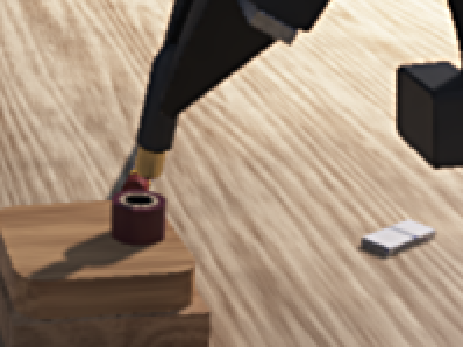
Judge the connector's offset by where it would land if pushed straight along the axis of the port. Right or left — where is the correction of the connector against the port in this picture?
Left
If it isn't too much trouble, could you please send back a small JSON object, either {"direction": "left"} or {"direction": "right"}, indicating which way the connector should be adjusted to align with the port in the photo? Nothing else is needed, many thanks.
{"direction": "left"}
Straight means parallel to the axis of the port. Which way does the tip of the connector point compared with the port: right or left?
Left
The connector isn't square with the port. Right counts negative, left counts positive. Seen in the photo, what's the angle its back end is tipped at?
-9.5°
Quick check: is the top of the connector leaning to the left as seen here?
No.
